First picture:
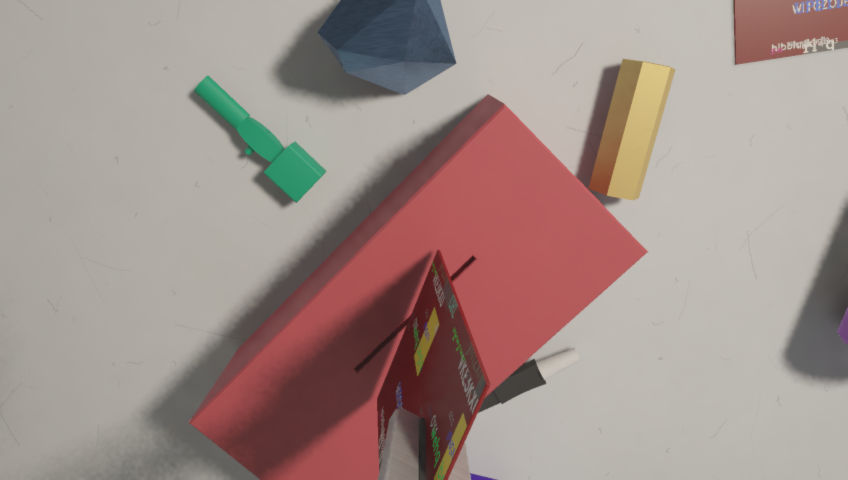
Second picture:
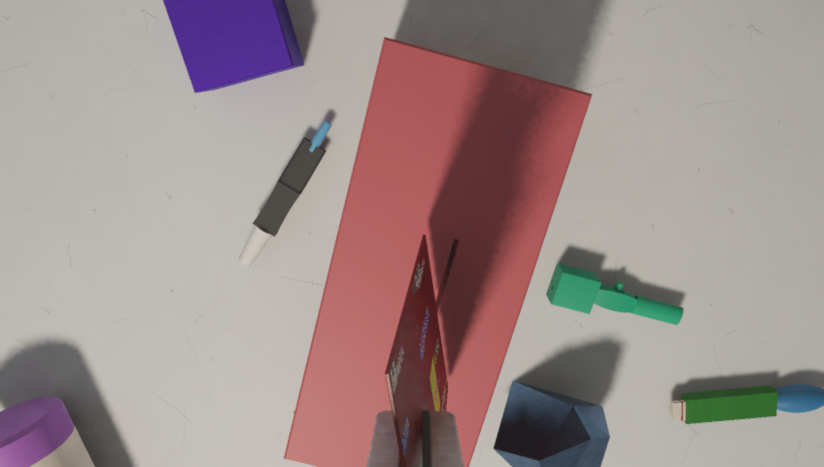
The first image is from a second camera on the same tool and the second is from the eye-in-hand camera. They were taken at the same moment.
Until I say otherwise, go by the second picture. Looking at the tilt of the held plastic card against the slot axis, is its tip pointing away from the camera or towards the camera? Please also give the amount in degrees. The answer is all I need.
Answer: Towards, 2 degrees
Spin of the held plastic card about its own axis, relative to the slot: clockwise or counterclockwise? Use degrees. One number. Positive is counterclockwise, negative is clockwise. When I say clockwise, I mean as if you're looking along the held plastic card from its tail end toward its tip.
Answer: 23
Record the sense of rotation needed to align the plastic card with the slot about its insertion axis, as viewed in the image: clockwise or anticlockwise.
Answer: clockwise
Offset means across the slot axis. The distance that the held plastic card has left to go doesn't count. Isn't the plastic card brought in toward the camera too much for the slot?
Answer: Yes
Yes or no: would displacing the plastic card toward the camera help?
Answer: No
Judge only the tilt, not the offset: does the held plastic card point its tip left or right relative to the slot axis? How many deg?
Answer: Right, 5 degrees
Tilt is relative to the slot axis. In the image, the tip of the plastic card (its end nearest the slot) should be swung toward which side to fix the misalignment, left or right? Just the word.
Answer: left
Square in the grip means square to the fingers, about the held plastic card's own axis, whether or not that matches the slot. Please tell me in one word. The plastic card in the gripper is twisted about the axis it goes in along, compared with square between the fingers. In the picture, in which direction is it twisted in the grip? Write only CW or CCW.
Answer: CCW
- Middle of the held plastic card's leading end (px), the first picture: [407, 326]
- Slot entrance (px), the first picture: [413, 315]
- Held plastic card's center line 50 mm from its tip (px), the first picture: [419, 407]
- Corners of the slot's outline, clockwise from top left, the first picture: [355, 367], [470, 257], [474, 261], [359, 370]
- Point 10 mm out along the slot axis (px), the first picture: [412, 328]
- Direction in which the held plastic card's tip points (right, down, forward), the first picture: [-0.09, -0.28, 0.96]
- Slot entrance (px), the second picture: [434, 316]
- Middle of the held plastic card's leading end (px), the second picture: [436, 313]
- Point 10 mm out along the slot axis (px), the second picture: [434, 329]
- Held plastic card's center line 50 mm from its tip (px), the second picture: [423, 396]
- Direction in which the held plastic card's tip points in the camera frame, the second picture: [0.10, -0.31, 0.95]
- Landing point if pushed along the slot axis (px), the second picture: [435, 308]
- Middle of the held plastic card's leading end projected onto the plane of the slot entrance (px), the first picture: [407, 322]
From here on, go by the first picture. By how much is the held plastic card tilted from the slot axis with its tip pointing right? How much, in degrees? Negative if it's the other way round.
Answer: -5
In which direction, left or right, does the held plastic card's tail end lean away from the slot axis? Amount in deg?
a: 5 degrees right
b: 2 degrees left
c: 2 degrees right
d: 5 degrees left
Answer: a
